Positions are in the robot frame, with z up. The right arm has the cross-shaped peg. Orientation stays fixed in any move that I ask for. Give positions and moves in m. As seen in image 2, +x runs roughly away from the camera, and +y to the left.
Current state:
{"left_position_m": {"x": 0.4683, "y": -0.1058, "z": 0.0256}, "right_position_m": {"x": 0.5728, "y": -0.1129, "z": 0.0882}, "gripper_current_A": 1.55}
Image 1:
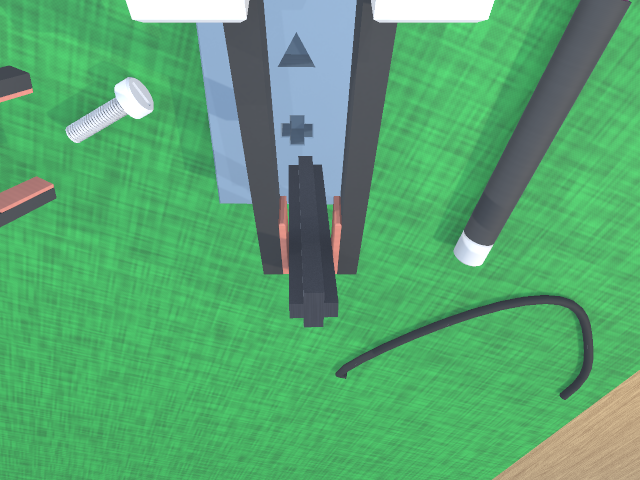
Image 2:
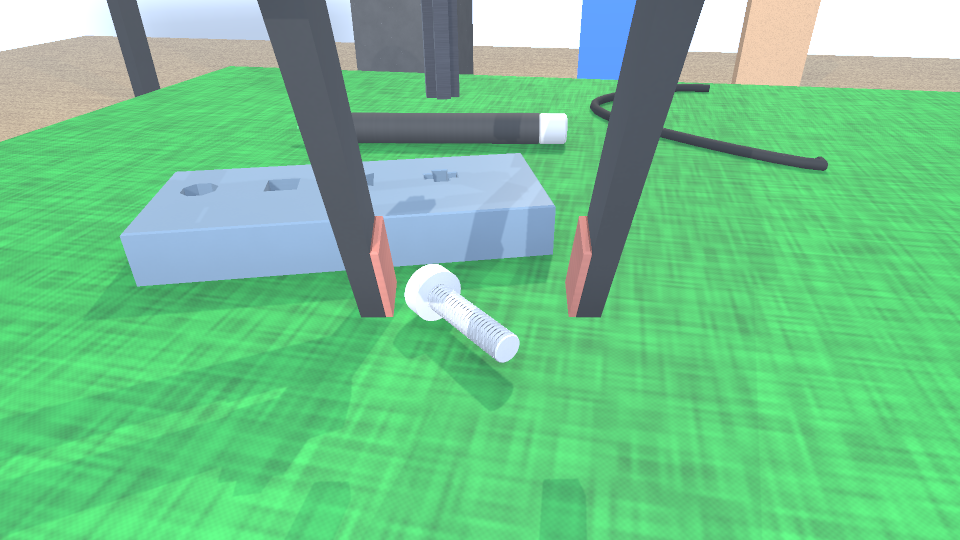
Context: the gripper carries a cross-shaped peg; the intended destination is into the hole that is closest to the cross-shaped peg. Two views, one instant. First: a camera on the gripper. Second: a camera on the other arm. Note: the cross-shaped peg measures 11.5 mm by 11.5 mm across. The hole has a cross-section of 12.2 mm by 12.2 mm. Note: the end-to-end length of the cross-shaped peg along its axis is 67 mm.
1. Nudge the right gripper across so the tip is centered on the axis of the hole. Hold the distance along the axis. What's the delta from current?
{"x": -0.0035, "y": 0.0022, "z": 0.0000}
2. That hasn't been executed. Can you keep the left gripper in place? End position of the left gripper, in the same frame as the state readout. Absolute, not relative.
{"x": 0.4683, "y": -0.1058, "z": 0.0256}
